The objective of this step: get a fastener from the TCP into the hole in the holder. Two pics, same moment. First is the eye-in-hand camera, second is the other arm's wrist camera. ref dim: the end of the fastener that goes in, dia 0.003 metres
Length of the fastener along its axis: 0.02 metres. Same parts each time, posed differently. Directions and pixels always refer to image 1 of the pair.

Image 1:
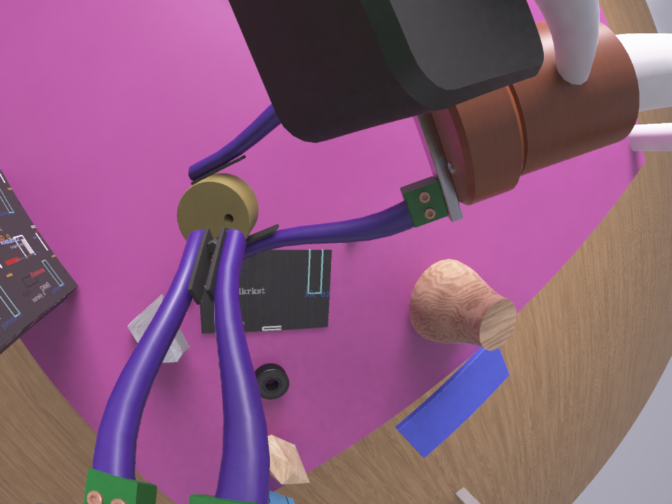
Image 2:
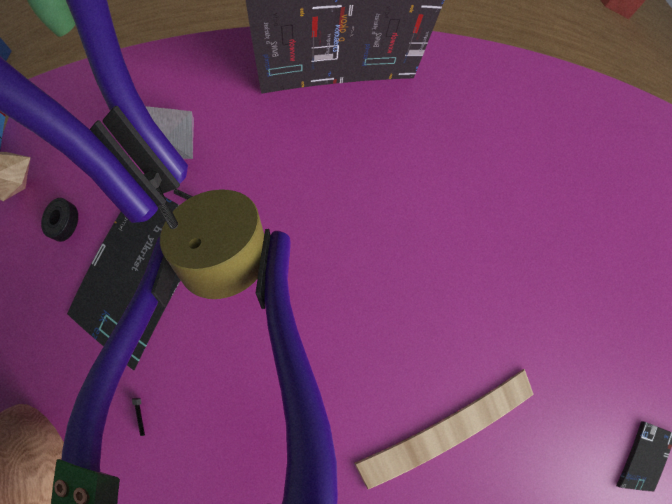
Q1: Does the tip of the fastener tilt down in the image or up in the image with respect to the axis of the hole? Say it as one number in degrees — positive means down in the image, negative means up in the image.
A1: 0
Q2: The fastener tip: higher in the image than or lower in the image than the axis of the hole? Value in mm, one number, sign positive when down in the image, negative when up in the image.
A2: 1

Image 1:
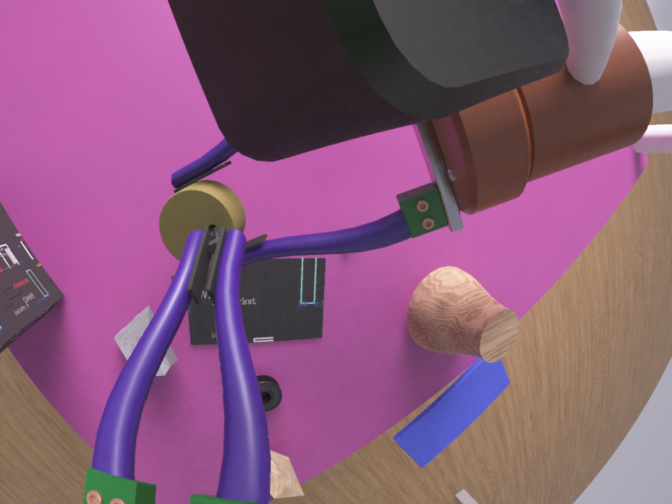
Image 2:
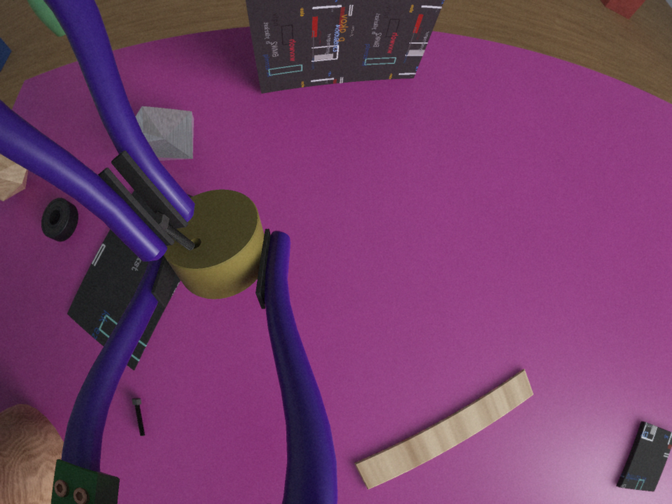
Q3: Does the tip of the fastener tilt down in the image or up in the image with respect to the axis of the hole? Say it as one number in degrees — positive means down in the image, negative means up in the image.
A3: -1
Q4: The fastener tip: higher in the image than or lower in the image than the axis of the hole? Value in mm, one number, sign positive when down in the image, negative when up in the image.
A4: 0

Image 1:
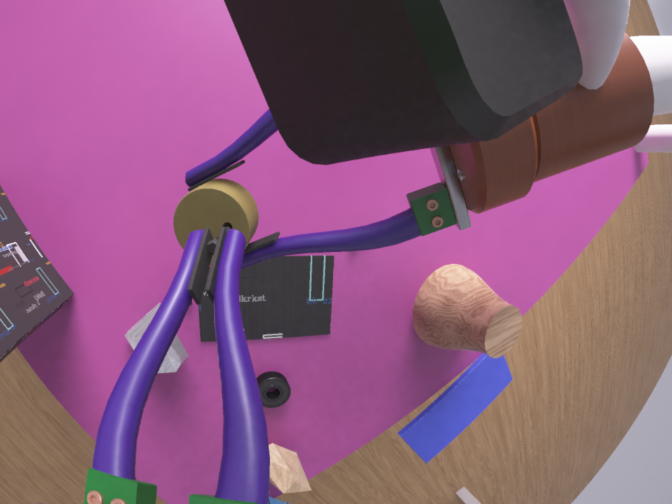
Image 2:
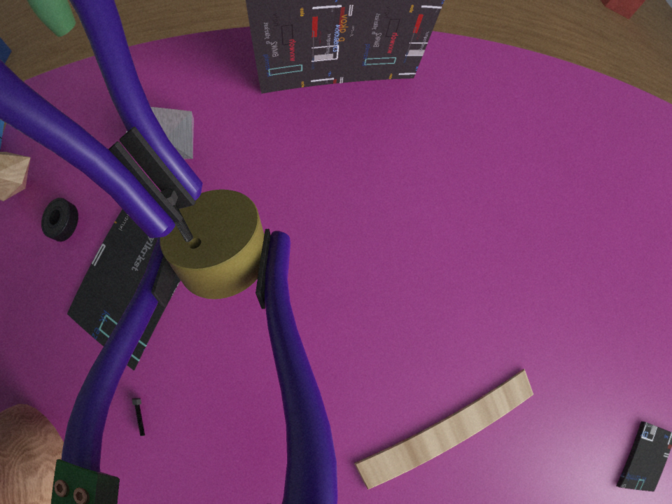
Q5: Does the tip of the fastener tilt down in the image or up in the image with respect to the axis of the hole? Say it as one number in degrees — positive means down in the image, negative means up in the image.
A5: 0
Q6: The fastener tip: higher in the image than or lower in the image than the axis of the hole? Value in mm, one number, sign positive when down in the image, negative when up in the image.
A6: 0
